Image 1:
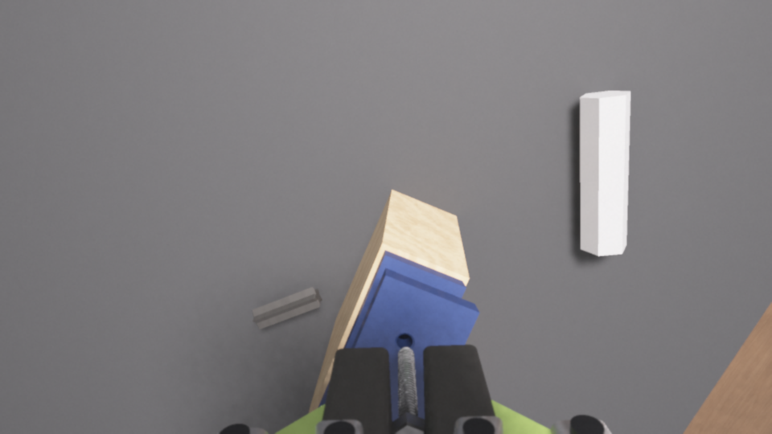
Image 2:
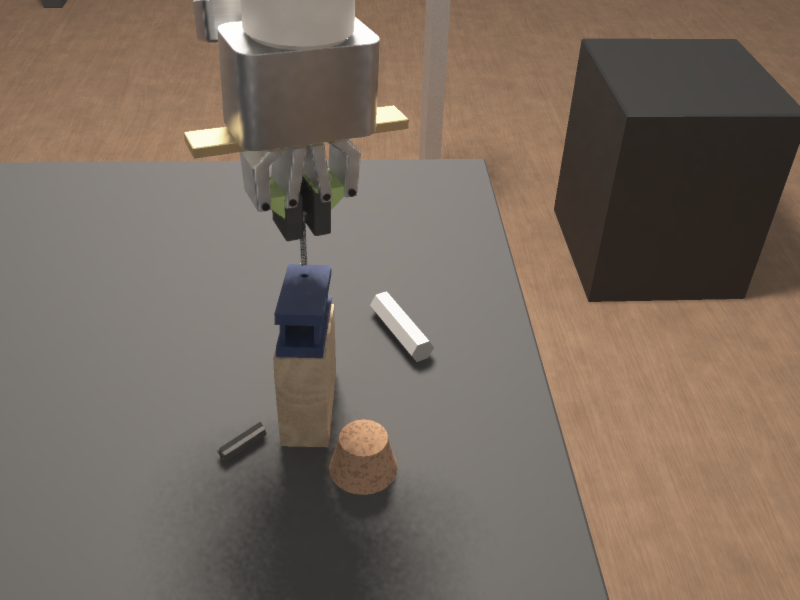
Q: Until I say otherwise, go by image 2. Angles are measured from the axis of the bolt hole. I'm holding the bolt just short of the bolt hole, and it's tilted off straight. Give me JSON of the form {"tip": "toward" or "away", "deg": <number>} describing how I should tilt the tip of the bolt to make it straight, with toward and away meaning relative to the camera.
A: {"tip": "toward", "deg": 2.6}

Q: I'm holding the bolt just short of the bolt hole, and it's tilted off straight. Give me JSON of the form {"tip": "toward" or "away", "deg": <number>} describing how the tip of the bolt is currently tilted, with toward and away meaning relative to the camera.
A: {"tip": "away", "deg": 2.6}

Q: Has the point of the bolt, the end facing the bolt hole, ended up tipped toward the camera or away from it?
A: Away from it
